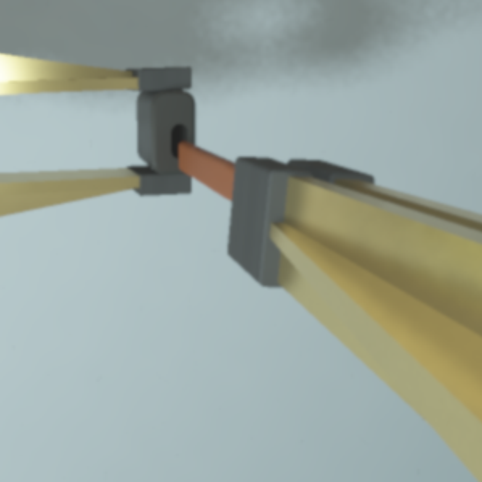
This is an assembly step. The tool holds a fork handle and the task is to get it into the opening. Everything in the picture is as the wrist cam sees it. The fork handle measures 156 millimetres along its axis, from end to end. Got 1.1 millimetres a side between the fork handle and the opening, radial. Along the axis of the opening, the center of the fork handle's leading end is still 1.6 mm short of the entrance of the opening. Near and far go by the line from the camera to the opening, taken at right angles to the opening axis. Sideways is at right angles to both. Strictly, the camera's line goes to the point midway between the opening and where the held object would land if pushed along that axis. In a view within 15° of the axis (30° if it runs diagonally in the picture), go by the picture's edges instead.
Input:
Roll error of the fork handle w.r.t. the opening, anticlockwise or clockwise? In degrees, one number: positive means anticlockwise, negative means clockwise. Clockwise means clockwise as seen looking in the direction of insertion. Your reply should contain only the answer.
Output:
1

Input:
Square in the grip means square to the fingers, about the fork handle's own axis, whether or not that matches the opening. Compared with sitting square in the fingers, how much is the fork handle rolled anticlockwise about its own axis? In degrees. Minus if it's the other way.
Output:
5

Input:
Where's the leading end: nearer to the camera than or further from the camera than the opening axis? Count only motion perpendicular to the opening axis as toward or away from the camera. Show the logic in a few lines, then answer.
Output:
Leading end at [182, 154], opening at [179, 141]
Gap along the axis ≈ 1.6 mm
Pushed straight in, it lands at [181, 154]
Its miss has a component of 7.7 px further from the camera
Scale that way ≈ 2.38 px/mm
Offset = 7.7 / 2.38 = 3.2 mm
So: further

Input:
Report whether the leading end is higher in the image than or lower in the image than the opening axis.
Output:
lower
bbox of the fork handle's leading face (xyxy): [178, 146, 185, 163]
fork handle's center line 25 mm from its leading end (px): [199, 163]
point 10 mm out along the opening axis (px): [185, 144]
